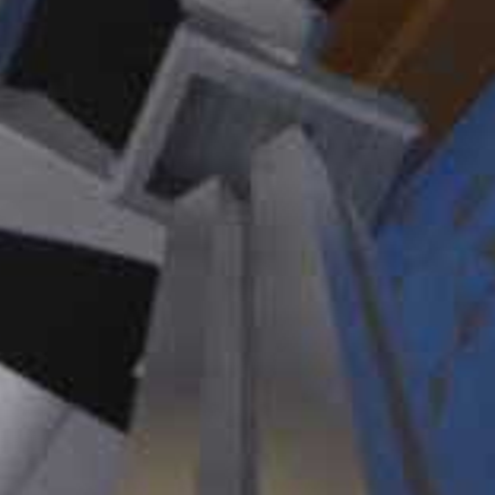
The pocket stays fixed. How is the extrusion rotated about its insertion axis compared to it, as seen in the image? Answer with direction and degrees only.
clockwise 34 degrees

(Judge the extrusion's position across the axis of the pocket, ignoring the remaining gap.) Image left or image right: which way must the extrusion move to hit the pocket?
Image left

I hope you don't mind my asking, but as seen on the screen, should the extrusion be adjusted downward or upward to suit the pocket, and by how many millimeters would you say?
Upward, 3.8 mm

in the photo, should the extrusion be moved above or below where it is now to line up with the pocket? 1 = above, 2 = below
1

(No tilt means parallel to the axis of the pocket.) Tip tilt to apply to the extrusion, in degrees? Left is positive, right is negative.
-3°

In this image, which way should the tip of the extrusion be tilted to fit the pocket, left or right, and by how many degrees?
Right, 3 degrees

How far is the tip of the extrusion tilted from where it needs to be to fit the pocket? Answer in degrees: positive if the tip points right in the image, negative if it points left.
-3°
